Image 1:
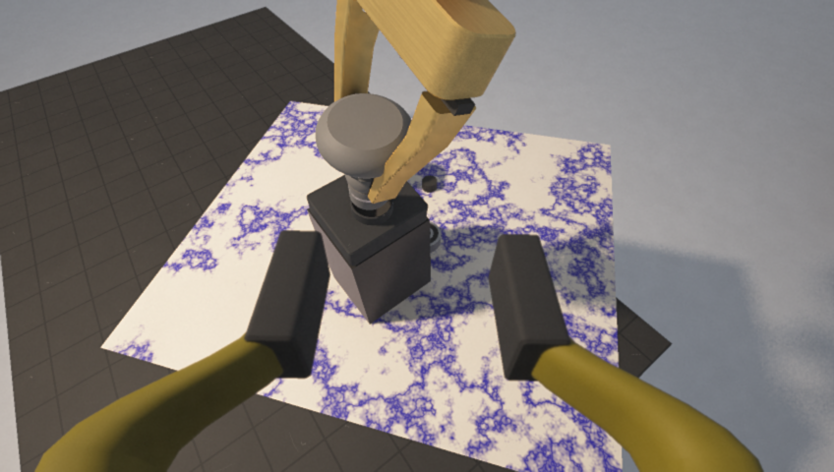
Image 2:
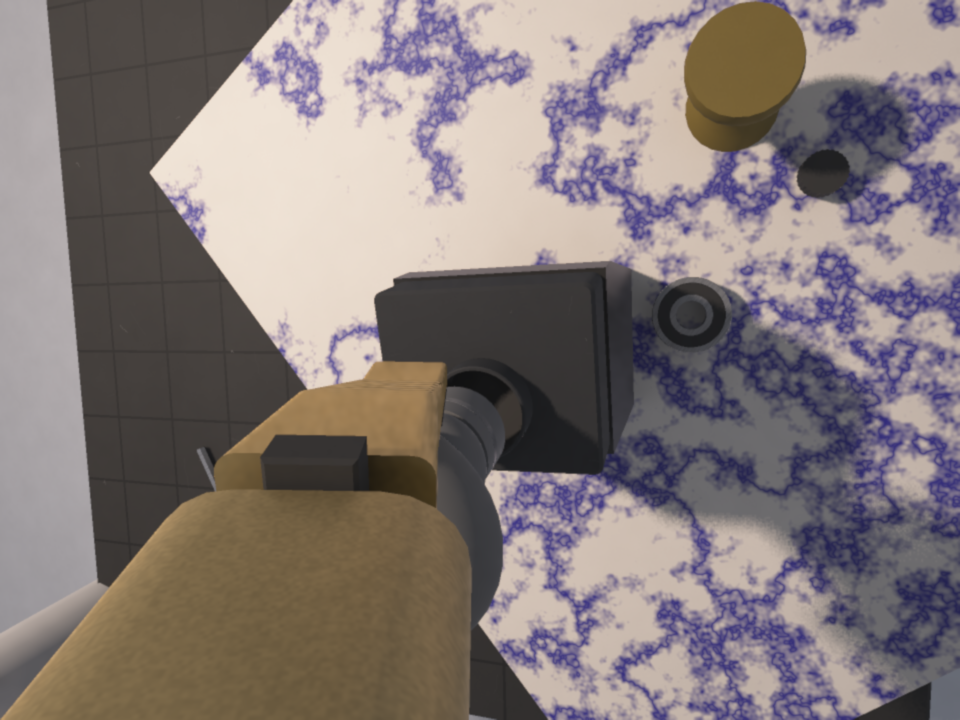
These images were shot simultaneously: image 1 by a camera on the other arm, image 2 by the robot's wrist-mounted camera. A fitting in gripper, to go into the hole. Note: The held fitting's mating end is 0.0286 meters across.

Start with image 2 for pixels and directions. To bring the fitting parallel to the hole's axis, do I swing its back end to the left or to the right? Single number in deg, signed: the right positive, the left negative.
0
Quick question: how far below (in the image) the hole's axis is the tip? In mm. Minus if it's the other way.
+0.9
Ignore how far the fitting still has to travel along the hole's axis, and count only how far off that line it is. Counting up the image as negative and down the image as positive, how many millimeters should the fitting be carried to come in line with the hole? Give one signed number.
-0.9 mm
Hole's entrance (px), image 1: (371, 200)
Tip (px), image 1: (369, 194)
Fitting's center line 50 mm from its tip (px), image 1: (366, 146)
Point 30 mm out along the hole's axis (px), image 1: (370, 175)
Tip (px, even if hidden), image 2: (460, 429)
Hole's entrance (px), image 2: (477, 414)
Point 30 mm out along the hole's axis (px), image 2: (445, 454)
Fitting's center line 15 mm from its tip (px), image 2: (444, 450)
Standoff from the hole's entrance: 10.8 mm
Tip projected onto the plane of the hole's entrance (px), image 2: (471, 416)
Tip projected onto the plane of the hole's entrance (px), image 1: (370, 202)
